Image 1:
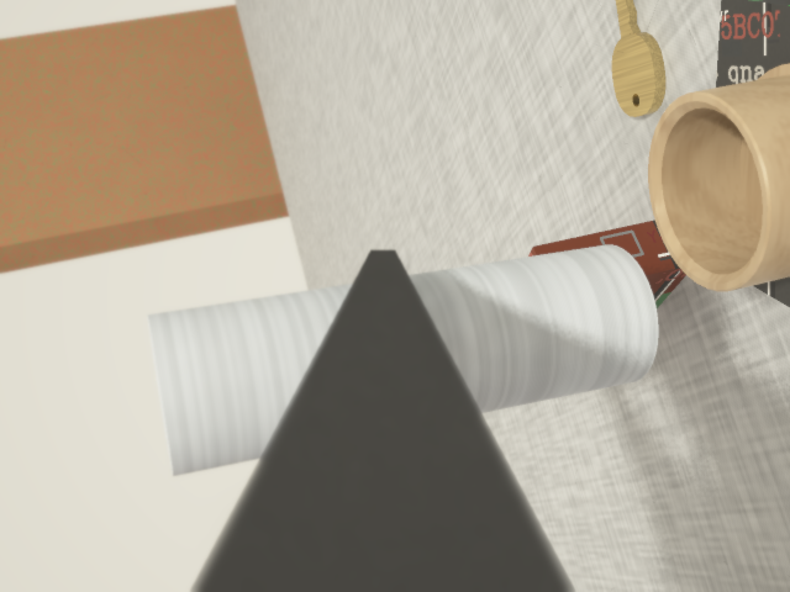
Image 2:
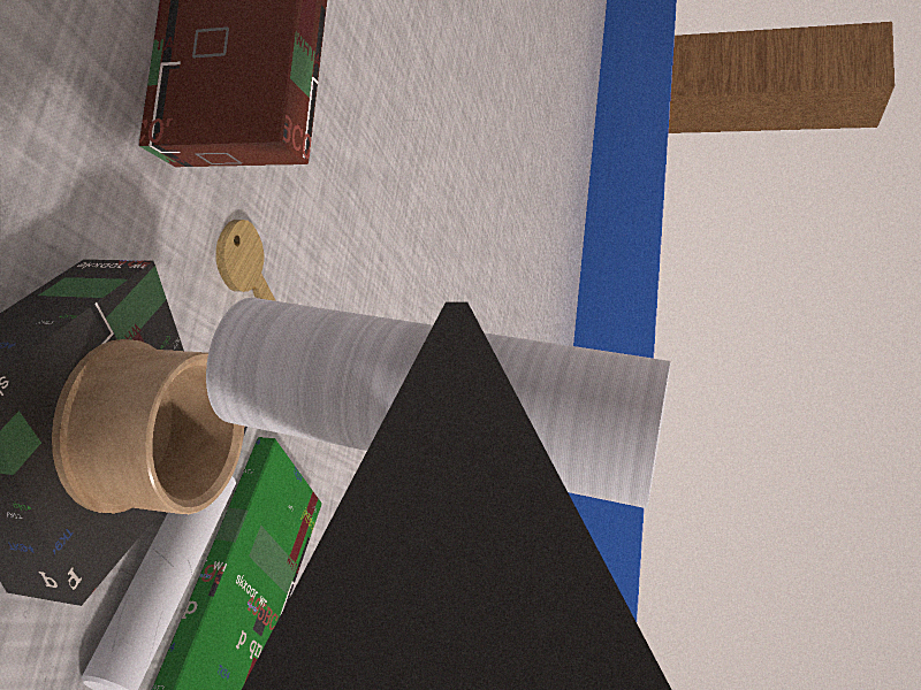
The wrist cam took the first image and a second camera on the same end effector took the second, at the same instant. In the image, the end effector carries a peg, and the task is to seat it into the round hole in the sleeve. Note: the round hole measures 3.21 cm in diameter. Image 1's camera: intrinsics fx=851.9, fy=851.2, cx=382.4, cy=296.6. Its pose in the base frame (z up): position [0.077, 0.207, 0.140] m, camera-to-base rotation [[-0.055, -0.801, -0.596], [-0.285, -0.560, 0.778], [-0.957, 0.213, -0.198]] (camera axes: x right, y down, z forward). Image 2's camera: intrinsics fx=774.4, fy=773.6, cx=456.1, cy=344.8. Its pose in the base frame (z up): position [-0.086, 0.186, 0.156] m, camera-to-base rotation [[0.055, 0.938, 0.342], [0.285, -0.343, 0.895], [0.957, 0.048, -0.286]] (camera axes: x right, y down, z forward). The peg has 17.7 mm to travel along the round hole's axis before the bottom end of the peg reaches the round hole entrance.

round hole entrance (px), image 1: (701, 194)
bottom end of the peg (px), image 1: (616, 313)
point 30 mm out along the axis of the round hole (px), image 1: (557, 224)
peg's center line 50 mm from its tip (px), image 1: (375, 356)
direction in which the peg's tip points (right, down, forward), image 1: [0.95, -0.15, 0.28]
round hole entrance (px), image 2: (201, 432)
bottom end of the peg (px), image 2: (244, 360)
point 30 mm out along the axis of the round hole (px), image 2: (315, 443)
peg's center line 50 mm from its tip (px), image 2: (463, 399)
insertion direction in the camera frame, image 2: [-0.96, -0.05, 0.29]
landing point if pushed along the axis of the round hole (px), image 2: (174, 356)
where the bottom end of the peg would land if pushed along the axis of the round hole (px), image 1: (695, 294)

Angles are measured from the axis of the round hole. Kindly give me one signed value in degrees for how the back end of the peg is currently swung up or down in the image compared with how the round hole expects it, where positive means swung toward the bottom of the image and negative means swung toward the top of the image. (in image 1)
-3.3°

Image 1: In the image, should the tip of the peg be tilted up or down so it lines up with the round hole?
up

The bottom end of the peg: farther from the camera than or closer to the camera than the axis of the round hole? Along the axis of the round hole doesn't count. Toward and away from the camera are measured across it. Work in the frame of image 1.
farther

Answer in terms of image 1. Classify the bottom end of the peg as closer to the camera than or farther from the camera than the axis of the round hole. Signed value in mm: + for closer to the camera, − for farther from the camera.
-10.0

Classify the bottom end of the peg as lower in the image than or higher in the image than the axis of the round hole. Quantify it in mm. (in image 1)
lower, 19.0 mm

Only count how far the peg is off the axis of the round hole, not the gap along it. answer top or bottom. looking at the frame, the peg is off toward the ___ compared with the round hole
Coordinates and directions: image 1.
bottom

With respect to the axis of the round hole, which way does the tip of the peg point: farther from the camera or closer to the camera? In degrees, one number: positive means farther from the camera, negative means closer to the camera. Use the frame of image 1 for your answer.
4.9

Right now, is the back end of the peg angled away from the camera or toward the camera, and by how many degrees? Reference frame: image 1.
Toward the camera, 4.9 degrees
